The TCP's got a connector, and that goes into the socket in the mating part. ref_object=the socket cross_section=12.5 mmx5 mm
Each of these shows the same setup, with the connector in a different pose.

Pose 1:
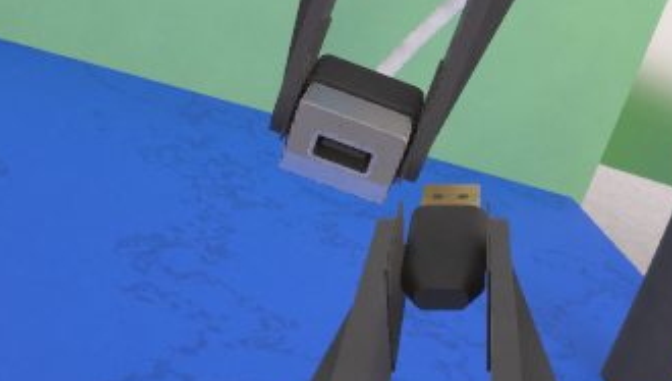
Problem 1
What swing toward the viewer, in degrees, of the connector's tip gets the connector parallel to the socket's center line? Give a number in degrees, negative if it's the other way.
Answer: -2.6
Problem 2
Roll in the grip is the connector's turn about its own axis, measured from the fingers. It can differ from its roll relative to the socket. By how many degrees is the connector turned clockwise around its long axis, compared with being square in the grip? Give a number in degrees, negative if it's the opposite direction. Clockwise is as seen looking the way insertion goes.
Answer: 0.0
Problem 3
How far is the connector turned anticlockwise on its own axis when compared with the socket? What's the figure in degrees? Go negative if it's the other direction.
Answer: 22.0
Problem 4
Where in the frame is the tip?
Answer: (452, 193)
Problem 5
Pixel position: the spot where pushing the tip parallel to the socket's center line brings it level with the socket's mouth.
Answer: (452, 190)
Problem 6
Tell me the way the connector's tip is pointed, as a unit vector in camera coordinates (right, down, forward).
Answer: [-0.01, -0.47, 0.88]
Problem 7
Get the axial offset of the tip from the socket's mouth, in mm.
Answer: 1

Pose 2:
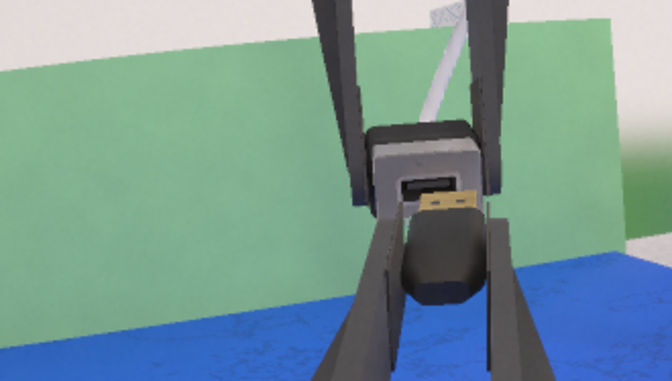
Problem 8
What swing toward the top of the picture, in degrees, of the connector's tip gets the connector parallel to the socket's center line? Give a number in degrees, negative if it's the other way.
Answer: -8.4
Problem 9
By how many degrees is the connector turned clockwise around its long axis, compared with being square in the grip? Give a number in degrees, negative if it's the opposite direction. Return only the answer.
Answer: -4.0
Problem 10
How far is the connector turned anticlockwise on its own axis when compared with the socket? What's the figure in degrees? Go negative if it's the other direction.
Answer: 1.7
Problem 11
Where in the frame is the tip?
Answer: (449, 201)
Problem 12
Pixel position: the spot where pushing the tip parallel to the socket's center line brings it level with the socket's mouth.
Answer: (445, 189)
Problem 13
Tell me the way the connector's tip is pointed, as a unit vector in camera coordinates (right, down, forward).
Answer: [-0.03, -0.40, 0.92]
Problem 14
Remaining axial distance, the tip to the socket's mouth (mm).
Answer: Hard to tell from nearly end-on: roughly 1 to 23 mm. A side view would settle it.

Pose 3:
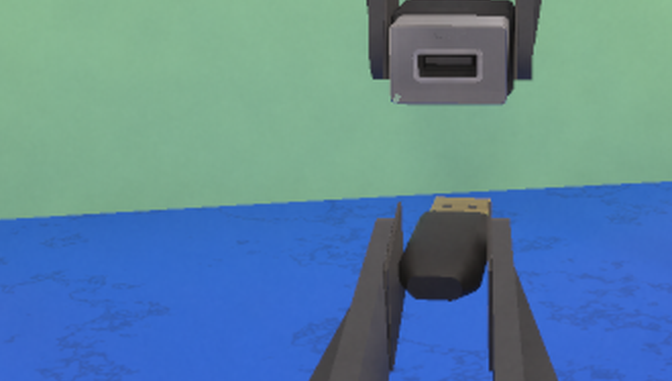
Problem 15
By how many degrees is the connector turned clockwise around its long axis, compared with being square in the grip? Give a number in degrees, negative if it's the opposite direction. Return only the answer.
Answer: 0.1
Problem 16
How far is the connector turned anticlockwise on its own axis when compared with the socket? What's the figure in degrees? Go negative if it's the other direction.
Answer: 0.0
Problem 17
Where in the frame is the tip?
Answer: (463, 207)
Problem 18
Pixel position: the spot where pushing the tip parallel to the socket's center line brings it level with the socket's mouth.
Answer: (463, 204)
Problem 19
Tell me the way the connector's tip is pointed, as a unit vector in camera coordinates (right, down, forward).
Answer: [0.07, -0.35, 0.94]
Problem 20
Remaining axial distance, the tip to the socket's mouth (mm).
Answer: Hard to tell from nearly end-on: roughly 0 to 13 mm. A side view would settle it.

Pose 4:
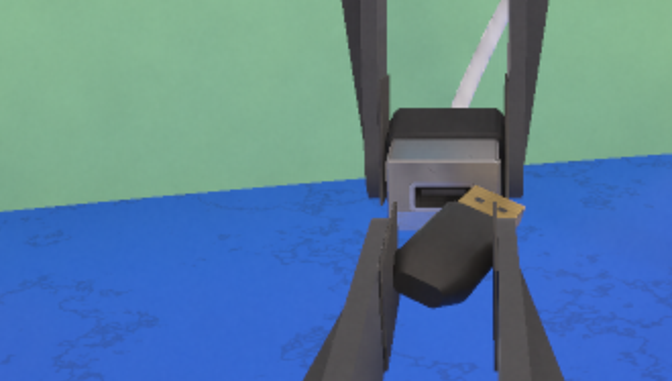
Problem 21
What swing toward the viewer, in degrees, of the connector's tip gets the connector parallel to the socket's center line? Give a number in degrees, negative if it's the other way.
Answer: 0.7
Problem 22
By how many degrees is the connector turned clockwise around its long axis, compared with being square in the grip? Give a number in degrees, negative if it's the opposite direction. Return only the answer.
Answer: 16.2
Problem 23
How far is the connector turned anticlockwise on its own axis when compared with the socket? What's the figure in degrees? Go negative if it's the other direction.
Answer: -15.9
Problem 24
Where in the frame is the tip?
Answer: (497, 204)
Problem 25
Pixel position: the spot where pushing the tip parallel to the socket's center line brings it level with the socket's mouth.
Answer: (497, 197)
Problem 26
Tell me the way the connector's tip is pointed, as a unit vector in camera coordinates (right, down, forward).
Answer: [0.33, -0.37, 0.87]
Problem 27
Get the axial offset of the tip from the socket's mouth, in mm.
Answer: 4

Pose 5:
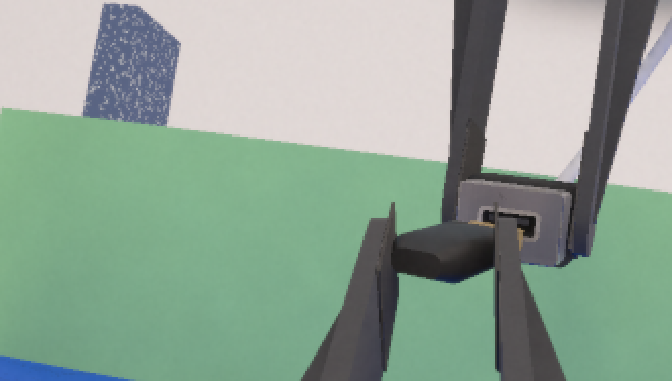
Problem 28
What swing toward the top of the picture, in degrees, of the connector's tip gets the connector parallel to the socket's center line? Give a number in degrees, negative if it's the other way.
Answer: -2.7
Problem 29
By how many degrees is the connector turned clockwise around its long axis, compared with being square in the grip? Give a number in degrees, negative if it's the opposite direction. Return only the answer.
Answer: 7.9
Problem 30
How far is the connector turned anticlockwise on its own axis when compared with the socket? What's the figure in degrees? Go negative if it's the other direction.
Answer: -1.9
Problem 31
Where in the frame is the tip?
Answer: (497, 235)
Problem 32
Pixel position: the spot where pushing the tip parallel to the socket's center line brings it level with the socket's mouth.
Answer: (507, 231)
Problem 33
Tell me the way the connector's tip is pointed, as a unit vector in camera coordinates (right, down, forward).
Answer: [0.33, -0.09, 0.94]
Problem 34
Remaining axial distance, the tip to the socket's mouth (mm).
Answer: Hard to tell from nearly end-on: roughly 2 to 24 mm. A side view would settle it.

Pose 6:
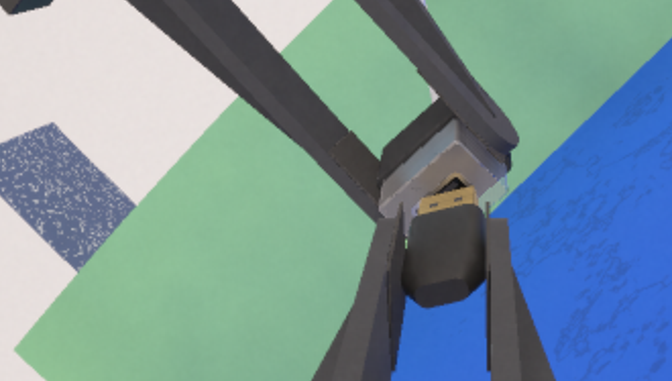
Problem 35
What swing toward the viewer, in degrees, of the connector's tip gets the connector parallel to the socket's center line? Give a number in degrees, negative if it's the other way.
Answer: 4.2
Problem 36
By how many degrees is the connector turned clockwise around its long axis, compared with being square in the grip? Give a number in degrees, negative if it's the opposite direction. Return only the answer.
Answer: -14.5
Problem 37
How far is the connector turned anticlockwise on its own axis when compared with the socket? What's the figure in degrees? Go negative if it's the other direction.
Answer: -28.3
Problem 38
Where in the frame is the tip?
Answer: (449, 201)
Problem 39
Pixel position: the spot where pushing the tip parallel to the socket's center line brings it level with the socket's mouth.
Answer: (449, 195)
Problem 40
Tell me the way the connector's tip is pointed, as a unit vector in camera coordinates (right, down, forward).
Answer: [-0.03, -0.40, 0.92]
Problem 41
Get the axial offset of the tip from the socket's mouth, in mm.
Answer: 3
